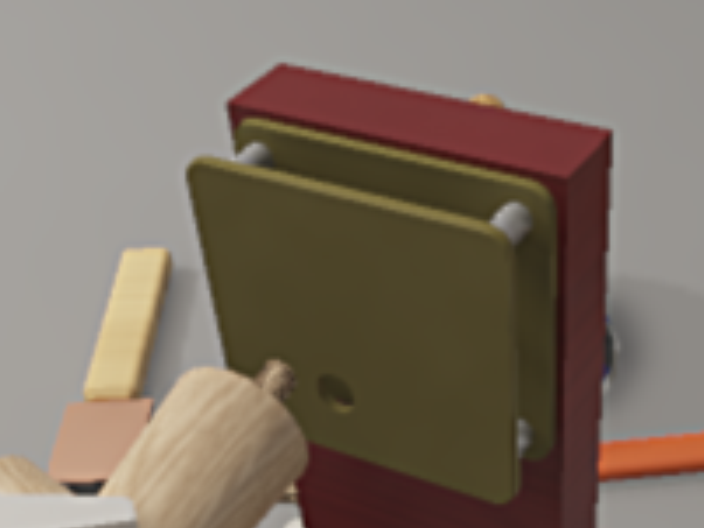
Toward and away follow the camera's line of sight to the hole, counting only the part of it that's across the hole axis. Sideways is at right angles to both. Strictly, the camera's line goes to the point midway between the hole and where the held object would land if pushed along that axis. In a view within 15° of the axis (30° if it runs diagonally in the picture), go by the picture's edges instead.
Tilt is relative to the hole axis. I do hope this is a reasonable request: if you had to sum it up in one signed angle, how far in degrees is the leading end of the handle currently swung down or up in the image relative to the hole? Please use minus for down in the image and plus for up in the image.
+7°
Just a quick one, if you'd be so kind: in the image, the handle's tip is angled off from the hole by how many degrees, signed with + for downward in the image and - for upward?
-7°
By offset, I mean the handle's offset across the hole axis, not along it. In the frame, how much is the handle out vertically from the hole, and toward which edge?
8.3 mm, toward the top edge
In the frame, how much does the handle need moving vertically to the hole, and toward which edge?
8.3 mm, toward the bottom edge
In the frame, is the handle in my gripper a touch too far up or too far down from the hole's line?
up
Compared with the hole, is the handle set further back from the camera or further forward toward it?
Further forward
